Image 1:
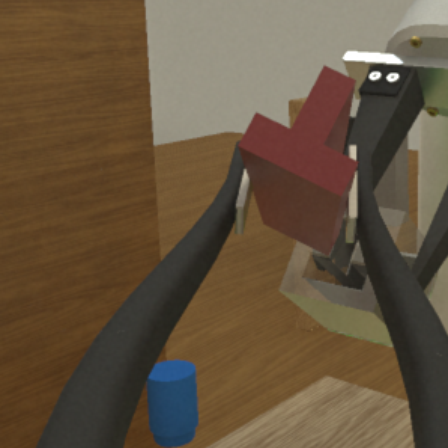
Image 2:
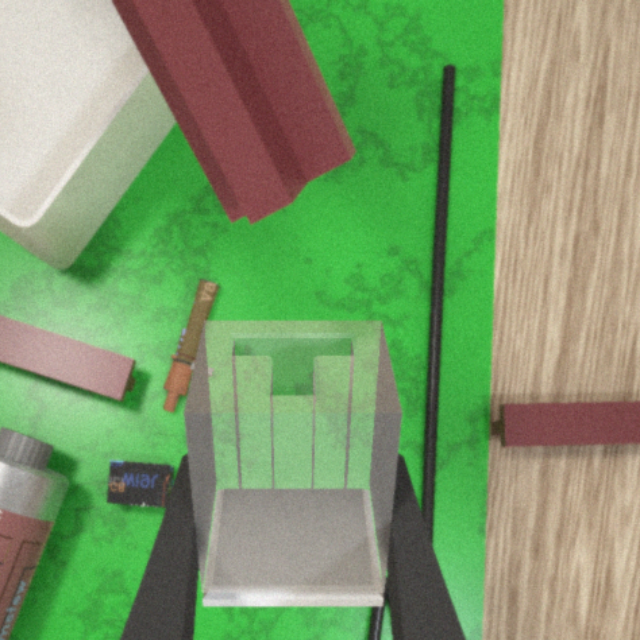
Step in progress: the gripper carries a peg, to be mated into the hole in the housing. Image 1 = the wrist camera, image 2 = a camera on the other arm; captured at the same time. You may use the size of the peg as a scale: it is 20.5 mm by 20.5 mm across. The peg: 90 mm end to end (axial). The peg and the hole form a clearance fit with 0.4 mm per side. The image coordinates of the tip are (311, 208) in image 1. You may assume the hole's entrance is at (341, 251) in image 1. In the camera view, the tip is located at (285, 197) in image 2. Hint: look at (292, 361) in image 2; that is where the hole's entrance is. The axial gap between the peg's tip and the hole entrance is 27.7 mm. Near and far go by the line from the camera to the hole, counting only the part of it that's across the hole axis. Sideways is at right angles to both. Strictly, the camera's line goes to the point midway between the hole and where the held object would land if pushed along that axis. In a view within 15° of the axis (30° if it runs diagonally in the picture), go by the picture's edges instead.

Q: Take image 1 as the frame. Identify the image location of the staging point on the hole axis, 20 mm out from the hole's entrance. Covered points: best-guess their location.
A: (316, 225)
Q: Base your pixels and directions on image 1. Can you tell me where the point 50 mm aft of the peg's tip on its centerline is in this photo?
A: (313, 169)
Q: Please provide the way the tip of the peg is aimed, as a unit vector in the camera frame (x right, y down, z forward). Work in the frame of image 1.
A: [-0.03, 0.25, 0.97]
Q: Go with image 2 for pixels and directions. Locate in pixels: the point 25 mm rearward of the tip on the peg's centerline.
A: (195, 17)
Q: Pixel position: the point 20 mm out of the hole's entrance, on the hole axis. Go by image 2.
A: (292, 244)
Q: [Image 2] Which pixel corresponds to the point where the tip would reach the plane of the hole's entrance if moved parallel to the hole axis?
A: (286, 367)
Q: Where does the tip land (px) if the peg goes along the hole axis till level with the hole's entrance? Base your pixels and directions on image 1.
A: (346, 245)
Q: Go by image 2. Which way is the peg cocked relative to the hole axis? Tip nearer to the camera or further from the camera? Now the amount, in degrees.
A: Nearer, 9°
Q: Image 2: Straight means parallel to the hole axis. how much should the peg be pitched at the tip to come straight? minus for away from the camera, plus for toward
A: -9°
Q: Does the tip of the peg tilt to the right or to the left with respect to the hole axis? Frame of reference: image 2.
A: Right
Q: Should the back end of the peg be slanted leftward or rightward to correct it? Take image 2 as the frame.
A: It should be slanted rightward.
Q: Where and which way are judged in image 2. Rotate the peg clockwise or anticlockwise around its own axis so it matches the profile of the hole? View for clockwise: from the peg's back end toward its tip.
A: Anticlockwise
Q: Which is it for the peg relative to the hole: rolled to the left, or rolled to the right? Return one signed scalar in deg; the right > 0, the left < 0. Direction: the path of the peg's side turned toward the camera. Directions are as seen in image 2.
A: -9
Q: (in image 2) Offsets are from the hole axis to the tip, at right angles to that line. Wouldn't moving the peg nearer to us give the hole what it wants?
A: No
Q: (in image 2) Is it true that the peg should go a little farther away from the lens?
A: Yes
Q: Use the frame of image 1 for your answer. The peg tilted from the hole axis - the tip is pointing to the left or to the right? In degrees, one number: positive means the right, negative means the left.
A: -7
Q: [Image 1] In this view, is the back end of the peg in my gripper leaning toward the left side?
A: No
